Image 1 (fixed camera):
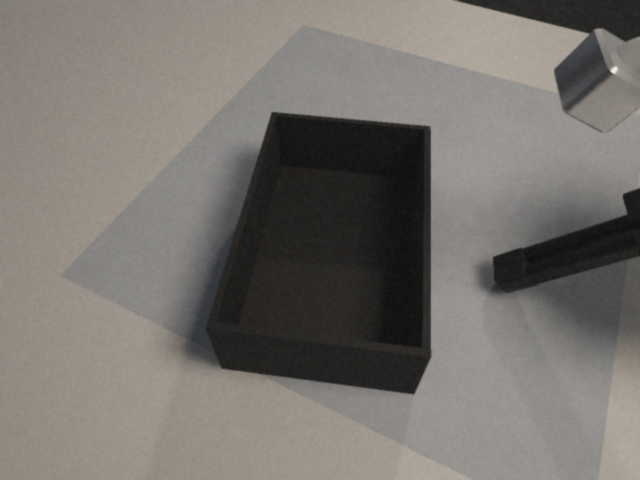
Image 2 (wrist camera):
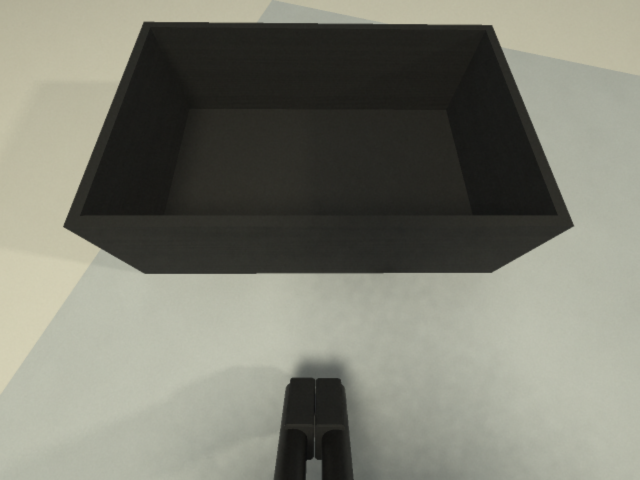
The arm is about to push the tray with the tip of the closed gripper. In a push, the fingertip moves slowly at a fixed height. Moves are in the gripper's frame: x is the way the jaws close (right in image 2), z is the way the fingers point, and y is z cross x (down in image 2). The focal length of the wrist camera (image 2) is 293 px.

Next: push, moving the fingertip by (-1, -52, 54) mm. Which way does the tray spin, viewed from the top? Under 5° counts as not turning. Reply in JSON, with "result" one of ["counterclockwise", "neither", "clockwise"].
{"result": "neither"}
